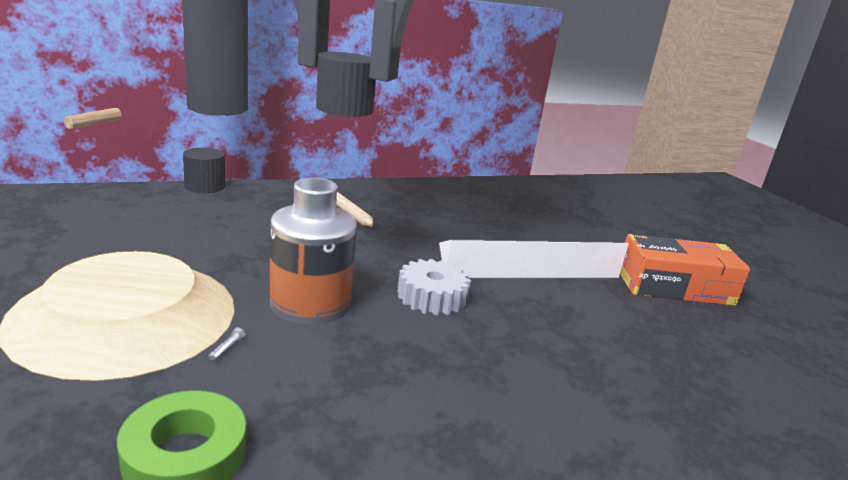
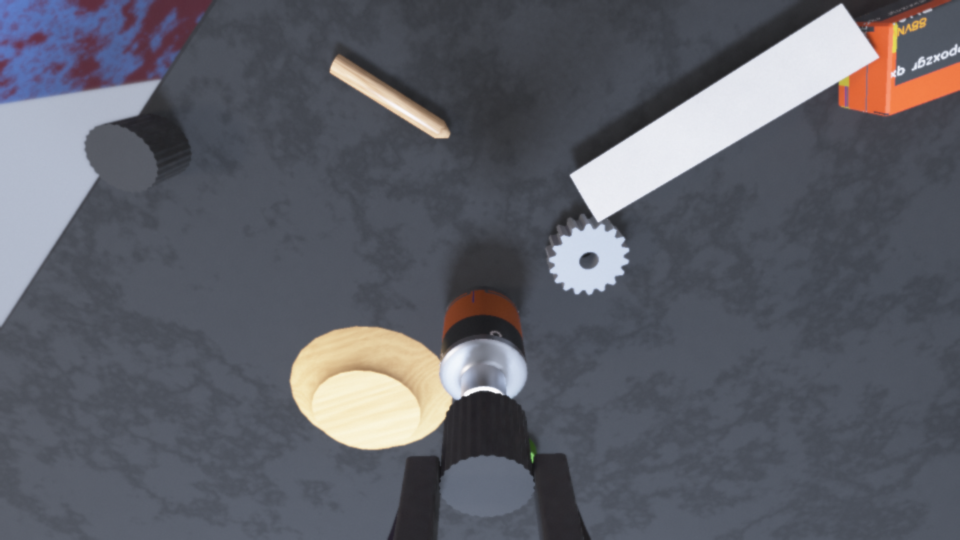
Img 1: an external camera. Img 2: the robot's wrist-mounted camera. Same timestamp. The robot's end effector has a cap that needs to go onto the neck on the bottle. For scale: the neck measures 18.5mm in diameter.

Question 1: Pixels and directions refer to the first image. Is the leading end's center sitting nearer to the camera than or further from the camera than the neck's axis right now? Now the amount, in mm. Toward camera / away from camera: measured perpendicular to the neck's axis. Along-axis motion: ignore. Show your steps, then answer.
The first image: leading end at [344, 109], neck at [316, 184]
The second image: leading end at [485, 421], neck at [483, 404]
Let g be the gap along the axis, d the offset away from the first image's camera, and s the offset to the right in the first image
s ≈ 10.6 mm
In the first image it looks 34.0 mm out along the axis: 0.94 g + 0.35 d - 0.01 s = 34.0
In the second image it looks 5.2 mm out along the axis: 0.71 g - 0.62 d - 0.33 s = 5.2
Solving: g = 29.1 mm, d = 19.3 mm
Answer: 19.3 mm further
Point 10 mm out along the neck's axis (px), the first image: [317, 162]
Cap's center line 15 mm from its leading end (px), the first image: [347, 75]
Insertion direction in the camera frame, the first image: [-0.12, 0.90, 0.42]
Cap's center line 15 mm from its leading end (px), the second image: [486, 463]
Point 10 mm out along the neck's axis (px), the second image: [484, 424]
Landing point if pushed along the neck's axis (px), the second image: [483, 360]
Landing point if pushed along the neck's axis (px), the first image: [340, 171]
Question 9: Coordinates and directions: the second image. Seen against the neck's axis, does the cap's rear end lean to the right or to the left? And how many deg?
0 degrees
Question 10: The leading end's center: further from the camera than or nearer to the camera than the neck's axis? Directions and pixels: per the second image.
Nearer
